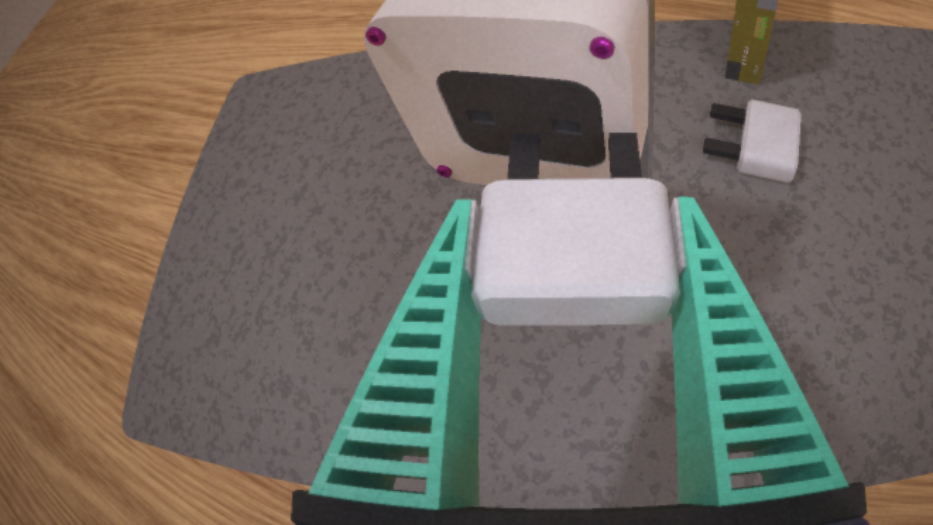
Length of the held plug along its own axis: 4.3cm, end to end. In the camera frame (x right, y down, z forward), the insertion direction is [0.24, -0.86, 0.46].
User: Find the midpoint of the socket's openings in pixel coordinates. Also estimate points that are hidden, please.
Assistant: (522, 121)
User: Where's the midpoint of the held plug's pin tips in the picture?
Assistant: (574, 137)
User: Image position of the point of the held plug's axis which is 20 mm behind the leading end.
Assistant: (574, 208)
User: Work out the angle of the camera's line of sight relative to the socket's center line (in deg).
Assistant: 54
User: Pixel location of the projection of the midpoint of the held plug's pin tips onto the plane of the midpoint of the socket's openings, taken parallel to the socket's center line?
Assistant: (578, 125)
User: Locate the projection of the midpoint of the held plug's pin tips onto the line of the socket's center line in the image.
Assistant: (517, 133)
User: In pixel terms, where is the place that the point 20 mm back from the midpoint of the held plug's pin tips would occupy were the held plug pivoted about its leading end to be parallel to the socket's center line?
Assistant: (550, 211)
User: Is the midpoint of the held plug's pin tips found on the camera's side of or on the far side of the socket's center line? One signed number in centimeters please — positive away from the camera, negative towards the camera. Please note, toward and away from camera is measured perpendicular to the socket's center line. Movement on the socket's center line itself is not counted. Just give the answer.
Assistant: -0.61
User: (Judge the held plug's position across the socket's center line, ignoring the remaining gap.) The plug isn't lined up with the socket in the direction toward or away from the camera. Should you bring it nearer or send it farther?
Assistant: Farther
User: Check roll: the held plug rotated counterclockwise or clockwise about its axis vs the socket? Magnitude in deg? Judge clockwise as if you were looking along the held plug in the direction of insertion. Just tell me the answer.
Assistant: 5° clockwise
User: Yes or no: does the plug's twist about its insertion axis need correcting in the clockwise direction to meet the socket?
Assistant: No
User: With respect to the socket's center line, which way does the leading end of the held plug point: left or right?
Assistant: left
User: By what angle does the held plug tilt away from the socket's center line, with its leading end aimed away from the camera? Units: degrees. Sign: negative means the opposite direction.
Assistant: +10
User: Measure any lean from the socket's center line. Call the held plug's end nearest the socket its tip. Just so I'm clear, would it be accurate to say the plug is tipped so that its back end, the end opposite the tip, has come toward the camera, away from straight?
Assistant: Yes
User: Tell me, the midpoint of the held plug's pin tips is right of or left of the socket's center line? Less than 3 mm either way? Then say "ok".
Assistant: right
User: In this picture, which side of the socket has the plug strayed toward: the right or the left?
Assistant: It has strayed toward the right.
